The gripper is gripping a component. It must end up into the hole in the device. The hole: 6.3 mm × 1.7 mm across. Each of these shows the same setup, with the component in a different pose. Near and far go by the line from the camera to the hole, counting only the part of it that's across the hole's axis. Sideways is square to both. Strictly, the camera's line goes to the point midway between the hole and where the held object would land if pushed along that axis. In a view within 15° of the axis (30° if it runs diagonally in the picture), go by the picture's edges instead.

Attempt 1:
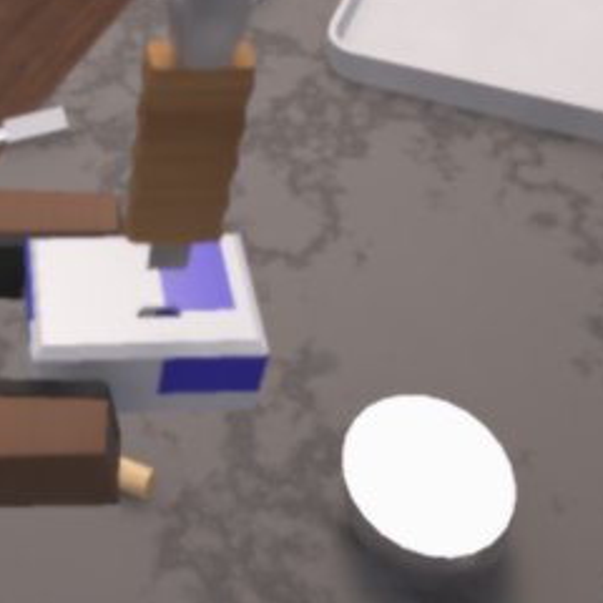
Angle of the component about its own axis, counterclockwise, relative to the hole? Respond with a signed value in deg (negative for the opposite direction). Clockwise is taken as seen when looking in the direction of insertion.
0.0
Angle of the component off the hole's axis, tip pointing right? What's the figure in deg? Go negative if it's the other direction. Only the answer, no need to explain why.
0.0
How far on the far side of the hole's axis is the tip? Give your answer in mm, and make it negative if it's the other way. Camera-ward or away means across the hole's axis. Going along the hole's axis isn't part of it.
0
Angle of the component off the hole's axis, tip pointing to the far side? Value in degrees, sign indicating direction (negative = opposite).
0.0
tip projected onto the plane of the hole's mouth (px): (158, 311)

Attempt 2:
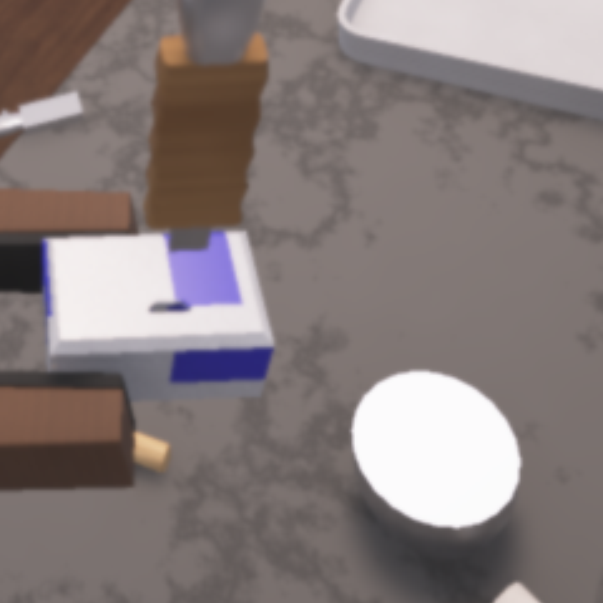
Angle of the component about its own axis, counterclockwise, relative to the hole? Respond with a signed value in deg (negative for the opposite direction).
0.0
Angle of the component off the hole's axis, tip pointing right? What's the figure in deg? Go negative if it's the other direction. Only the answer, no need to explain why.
0.9
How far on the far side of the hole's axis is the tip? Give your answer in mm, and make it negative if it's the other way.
-2
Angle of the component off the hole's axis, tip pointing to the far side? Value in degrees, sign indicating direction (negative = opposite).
1.9
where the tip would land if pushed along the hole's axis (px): (176, 318)

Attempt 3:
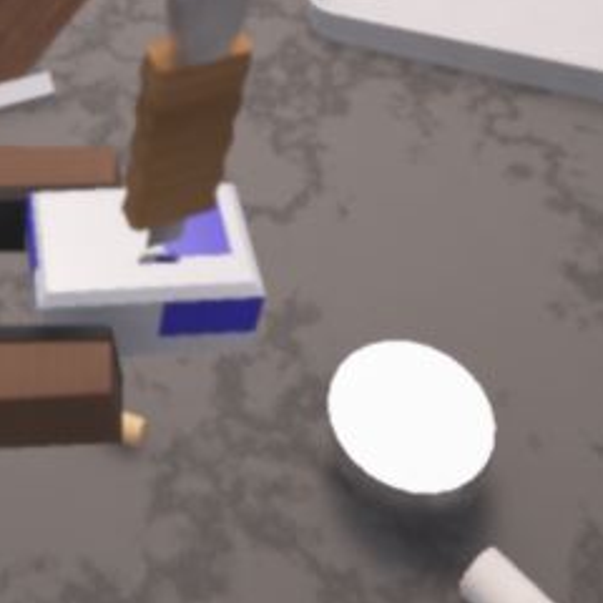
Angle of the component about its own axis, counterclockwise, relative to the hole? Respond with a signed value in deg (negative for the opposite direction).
14.9
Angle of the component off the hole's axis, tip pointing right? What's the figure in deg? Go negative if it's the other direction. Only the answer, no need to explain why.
-0.7
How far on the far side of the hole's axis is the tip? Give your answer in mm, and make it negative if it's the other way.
-4
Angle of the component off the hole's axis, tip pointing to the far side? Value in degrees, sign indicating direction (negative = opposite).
2.5
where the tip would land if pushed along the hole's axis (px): (155, 278)

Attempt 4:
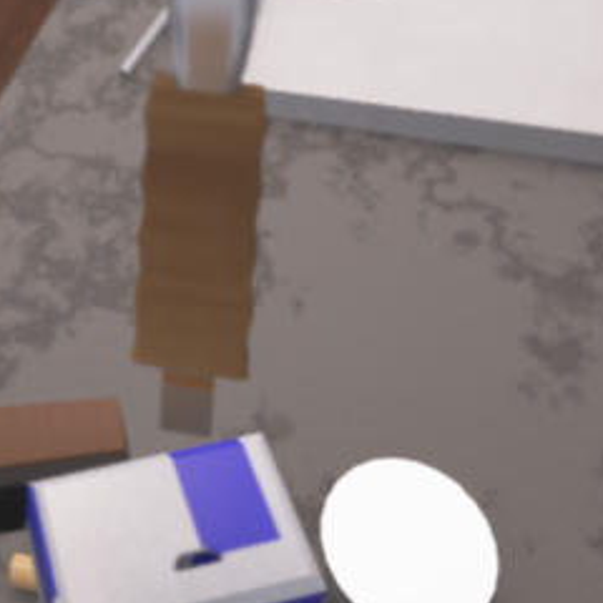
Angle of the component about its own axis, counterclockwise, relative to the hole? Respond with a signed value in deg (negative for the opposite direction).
-26.1
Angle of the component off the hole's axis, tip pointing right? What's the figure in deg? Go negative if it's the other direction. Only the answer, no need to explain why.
8.2
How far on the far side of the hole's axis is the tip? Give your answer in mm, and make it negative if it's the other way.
1
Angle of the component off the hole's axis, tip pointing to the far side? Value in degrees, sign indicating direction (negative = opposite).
-26.4
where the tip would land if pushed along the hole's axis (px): (163, 531)

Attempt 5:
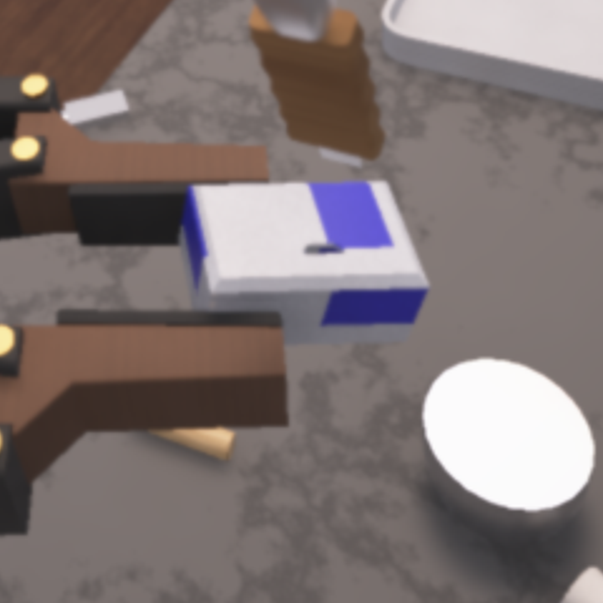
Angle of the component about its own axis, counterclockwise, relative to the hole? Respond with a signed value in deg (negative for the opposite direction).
-30.4
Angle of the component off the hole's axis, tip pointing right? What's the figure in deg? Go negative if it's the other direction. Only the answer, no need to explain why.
12.3
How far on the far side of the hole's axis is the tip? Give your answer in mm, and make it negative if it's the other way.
2
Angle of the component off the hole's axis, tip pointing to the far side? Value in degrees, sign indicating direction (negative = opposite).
23.3
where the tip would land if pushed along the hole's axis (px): (318, 238)

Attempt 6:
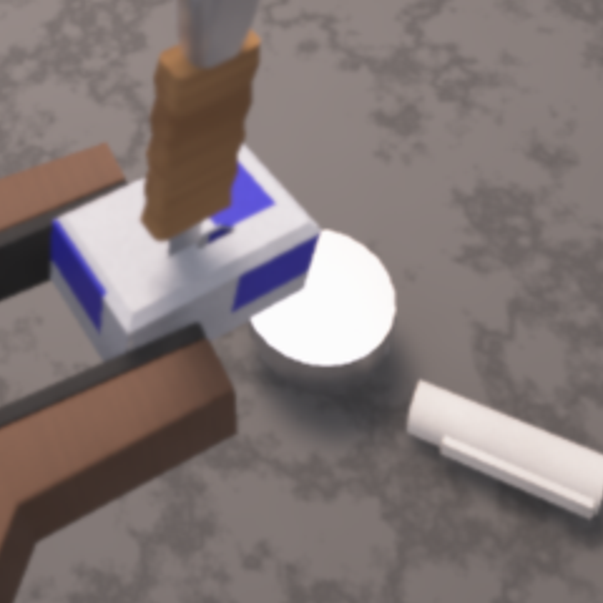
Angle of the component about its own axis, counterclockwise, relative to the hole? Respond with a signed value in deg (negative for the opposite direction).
0.5
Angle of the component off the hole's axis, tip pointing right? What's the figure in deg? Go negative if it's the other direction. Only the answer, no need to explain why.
0.5
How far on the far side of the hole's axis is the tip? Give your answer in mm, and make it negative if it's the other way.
-3
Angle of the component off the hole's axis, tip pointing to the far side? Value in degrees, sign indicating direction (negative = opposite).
2.0
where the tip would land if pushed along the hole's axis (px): (181, 248)

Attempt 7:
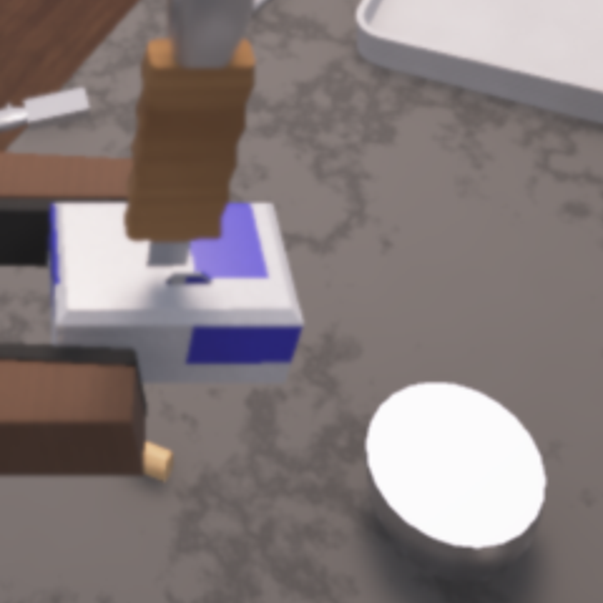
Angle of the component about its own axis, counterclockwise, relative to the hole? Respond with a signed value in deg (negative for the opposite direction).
1.4
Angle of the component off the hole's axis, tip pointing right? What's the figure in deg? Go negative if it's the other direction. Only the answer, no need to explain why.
0.0
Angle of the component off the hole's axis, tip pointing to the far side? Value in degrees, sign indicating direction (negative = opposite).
0.0
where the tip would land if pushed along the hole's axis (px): (164, 273)

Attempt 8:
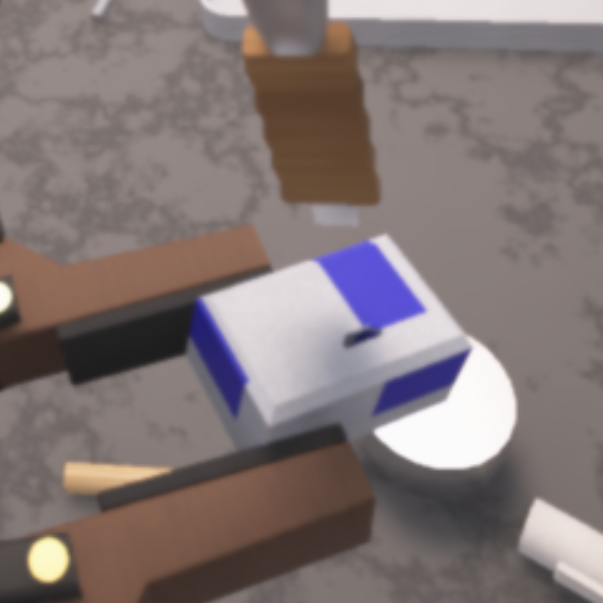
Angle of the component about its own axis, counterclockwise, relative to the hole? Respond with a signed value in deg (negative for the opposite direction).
-34.8
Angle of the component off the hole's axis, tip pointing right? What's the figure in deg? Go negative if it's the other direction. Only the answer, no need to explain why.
13.8
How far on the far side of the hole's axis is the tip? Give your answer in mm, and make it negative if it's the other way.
6
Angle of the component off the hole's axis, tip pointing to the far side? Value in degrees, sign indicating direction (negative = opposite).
14.1
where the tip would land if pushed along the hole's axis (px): (319, 279)
